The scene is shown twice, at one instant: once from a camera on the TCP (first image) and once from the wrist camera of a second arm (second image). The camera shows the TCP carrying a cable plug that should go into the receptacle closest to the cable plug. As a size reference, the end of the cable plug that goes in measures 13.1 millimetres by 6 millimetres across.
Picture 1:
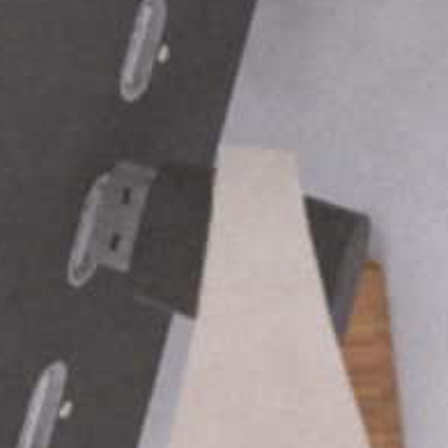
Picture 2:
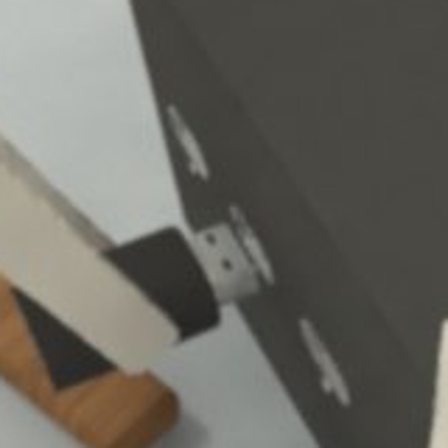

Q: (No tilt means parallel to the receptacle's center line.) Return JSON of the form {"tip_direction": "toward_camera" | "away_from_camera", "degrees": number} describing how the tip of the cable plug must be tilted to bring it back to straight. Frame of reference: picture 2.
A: {"tip_direction": "toward_camera", "degrees": 2}

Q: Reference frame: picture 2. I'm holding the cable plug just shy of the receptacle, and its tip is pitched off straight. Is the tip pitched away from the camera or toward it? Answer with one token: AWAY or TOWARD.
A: AWAY

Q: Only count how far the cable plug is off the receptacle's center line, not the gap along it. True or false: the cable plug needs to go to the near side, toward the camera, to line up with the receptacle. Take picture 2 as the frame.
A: False

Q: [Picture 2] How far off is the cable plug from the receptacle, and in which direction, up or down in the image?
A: 1 mm down
